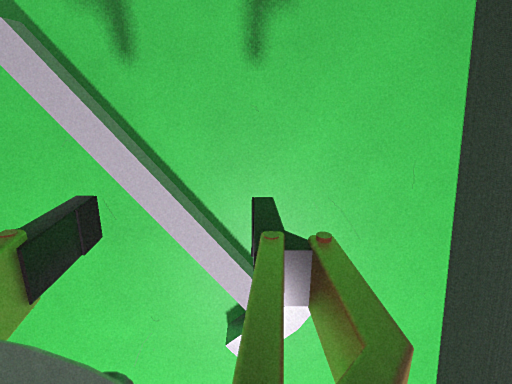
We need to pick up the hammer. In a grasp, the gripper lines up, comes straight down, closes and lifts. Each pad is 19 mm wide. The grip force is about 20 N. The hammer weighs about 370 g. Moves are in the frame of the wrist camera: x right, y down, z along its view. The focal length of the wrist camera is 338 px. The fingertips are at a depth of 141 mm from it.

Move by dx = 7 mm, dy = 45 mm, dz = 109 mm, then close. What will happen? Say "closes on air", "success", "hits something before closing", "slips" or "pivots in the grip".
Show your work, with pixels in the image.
Open fingertips: (177, 266) and (263, 267)
Their height above the table: 12 mm
Way in: clear.
The fingers overlap it by 5 mm from their tips.
Width at the pads: 43 mm
Once gripped, the pads press on it head-on.
Weight: about 370 g
Center of mass: (254, 300), 37 mm horizontally from the middle of where it's gripped
The pads can hold that.
Answer: success

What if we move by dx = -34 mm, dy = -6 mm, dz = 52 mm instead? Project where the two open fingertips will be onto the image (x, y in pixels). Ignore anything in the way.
(81, 200) and (192, 201)

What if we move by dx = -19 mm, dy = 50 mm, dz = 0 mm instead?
(53, 337) and (205, 338)

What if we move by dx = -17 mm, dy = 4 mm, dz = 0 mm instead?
(59, 227) and (211, 228)
